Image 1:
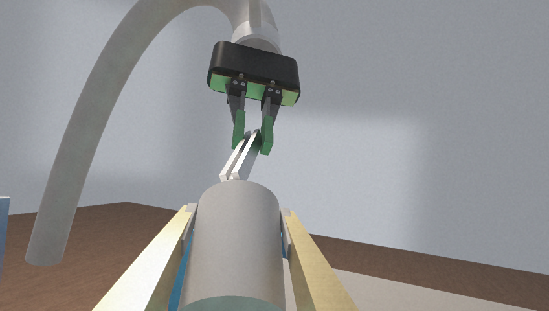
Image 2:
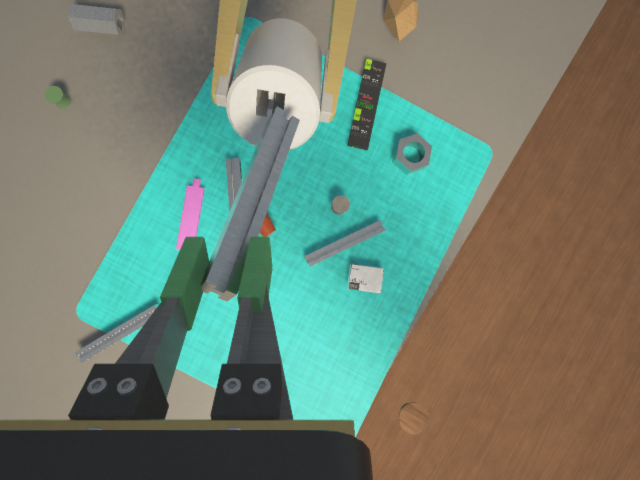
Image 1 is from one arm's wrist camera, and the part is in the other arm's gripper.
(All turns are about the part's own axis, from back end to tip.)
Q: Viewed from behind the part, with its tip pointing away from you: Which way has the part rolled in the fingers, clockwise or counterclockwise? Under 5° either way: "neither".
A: Clockwise
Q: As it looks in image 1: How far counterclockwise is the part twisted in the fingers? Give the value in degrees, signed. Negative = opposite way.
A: +29.0
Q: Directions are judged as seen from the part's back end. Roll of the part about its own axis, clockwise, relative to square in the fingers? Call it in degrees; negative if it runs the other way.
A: +29.0
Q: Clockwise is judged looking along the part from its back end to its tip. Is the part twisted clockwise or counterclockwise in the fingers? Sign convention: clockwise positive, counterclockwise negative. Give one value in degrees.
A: +29.0
